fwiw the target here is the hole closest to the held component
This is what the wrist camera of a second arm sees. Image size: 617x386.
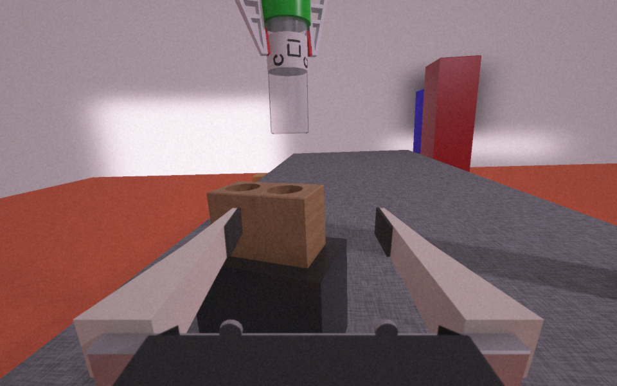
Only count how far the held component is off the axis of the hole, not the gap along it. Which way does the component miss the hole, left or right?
right
